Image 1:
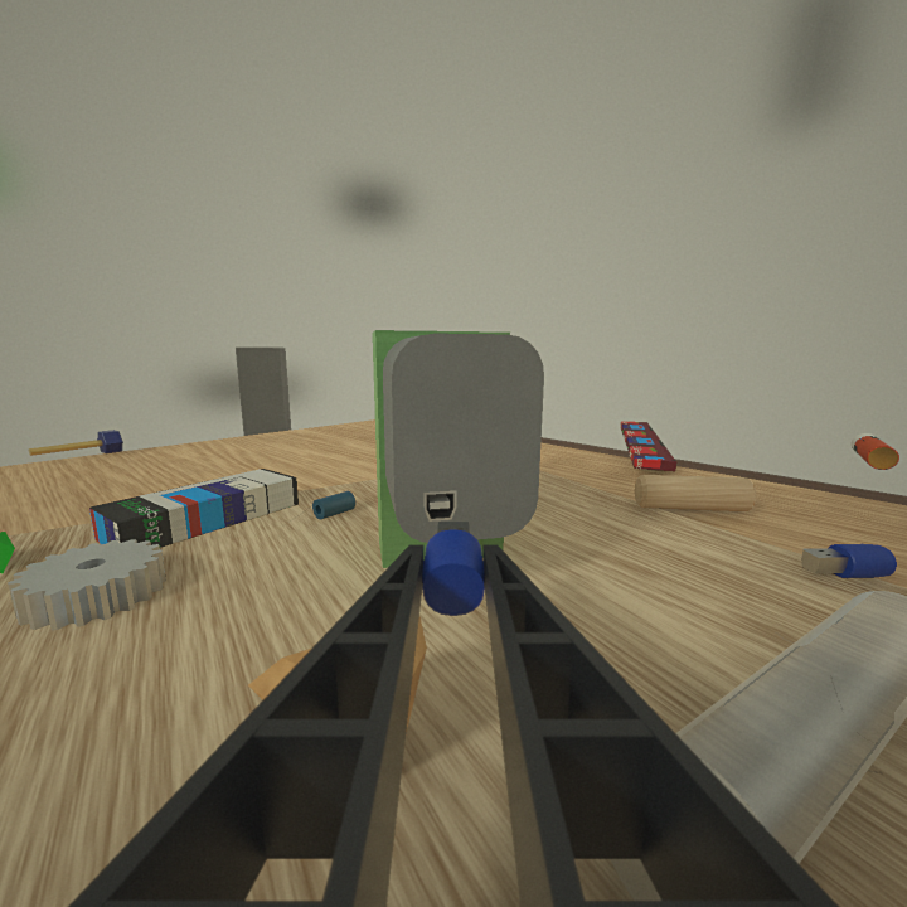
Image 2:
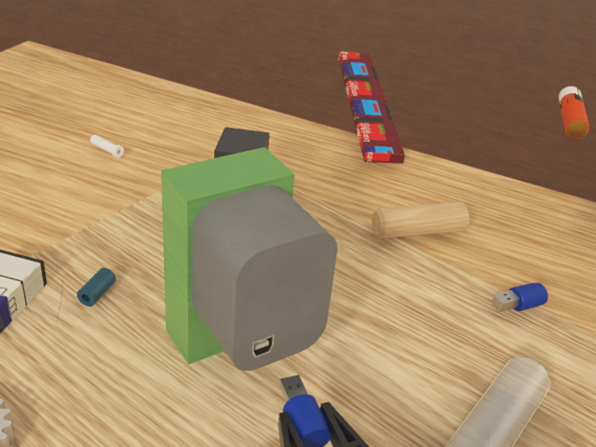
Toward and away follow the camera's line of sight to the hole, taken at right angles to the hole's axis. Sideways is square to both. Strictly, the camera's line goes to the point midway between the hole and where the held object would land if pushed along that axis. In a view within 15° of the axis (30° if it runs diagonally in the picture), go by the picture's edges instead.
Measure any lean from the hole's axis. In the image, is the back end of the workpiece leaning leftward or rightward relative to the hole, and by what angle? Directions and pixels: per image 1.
Leftward, 11°
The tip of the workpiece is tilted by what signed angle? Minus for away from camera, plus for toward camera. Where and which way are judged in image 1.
-6°
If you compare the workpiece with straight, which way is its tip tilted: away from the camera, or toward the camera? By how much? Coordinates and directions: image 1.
Away from the camera, 6 degrees
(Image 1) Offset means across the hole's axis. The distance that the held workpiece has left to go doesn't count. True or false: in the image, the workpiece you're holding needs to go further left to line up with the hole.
False
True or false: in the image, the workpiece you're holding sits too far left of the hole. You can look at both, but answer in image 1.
True
